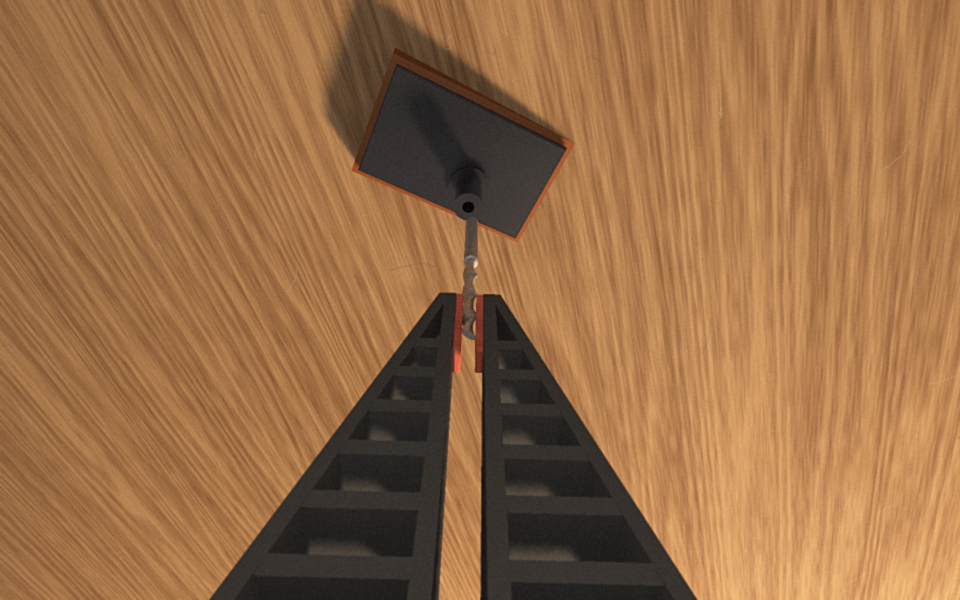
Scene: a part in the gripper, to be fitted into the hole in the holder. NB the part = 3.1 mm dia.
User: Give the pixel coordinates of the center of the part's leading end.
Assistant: (472, 222)

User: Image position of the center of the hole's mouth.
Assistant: (468, 207)

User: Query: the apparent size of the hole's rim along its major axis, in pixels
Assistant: 13 px

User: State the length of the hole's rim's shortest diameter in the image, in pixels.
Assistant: 12 px

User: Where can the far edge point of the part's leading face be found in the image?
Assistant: (471, 228)

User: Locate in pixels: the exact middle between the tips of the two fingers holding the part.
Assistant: (469, 304)

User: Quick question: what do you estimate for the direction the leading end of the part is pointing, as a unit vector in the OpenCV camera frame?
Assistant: [0.00, -0.51, 0.86]

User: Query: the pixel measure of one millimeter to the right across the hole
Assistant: 3.8

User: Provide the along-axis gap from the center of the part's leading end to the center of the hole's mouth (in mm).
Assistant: 8 mm

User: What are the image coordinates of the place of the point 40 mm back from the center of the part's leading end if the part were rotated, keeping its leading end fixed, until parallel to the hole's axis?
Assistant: (468, 315)

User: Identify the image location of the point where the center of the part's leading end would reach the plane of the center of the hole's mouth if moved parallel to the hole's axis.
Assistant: (472, 208)

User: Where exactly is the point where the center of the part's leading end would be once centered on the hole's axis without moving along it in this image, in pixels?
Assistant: (467, 221)

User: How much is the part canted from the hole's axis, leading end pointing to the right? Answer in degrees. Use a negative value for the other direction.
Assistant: 0

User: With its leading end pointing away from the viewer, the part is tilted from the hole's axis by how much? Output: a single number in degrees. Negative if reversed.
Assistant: 3

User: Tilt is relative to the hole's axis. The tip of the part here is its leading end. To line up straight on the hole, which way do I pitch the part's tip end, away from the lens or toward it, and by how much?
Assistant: Toward the lens, 3°

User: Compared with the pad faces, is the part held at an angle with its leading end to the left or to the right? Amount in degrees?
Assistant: 0°

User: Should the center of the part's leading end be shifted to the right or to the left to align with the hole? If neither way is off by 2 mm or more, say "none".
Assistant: none

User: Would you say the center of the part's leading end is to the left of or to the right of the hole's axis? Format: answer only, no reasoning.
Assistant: right
